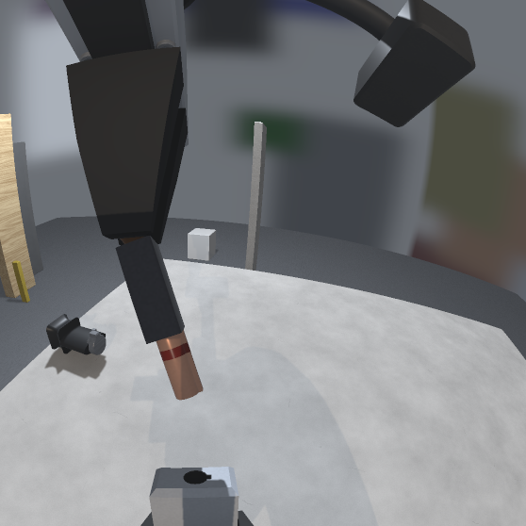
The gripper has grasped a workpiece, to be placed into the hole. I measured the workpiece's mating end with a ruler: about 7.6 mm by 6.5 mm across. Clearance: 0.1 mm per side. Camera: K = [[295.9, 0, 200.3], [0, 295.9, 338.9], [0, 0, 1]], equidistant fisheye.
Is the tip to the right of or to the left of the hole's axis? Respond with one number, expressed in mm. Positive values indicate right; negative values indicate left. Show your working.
Tip at [187, 394], hole at [195, 477]
Gap along the axis ≈ 25.7 mm
Pushed straight in, it lands at [191, 475]
Its miss has a component of 3.7 px left
Scale that way ≈ 3.41 px/mm
Offset = 3.7 / 3.41 = 1.1 mm
Answer: -1.1
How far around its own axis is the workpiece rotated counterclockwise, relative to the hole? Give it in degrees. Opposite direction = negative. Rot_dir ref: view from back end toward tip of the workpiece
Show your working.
Across its tip, its midline runs from [174, 398] to [201, 390]
Matched to the hole, that would run from [174, 398] to [201, 390]
So it's rolled about 0°
Answer: 0
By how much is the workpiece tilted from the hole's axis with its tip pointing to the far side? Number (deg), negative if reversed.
-1
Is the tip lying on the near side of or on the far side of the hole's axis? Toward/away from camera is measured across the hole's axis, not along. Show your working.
Tip at [187, 394], hole at [195, 477]
Gap along the axis ≈ 25.7 mm
Pushed straight in, it lands at [191, 475]
Its miss has a component of 2.1 px to the far side
Scale that way ≈ 1.9 px/mm
Offset = 2.1 / 1.9 = 1.1 mm
Answer: Far side
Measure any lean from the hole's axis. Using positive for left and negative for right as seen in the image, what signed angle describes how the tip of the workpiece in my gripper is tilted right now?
-16°
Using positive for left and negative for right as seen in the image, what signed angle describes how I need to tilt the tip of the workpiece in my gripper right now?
16°
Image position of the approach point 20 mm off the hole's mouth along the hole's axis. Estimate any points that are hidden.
[192, 416]
